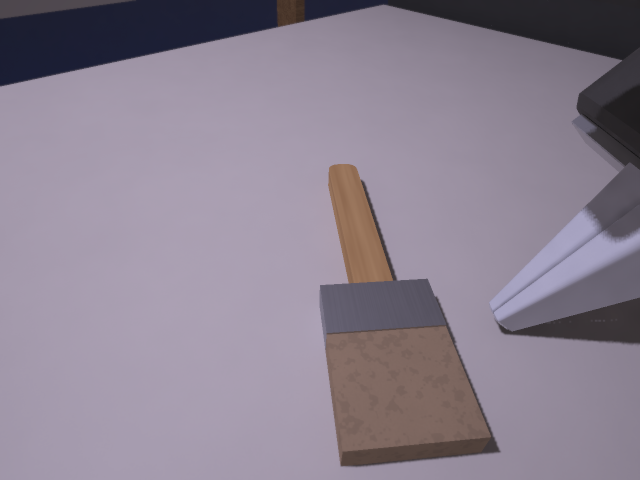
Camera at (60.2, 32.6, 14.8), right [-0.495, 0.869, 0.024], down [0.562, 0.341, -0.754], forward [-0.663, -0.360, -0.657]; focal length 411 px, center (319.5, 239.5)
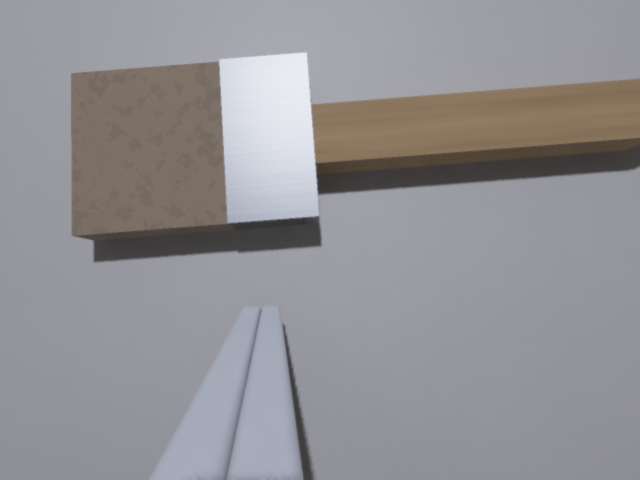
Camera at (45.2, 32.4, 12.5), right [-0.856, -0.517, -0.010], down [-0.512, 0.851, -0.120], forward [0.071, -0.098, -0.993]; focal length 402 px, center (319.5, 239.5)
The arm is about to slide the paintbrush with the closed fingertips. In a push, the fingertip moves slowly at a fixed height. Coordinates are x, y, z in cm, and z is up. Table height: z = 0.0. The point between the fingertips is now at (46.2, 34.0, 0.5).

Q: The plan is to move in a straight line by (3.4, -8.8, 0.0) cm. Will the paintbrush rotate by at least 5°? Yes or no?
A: Yes
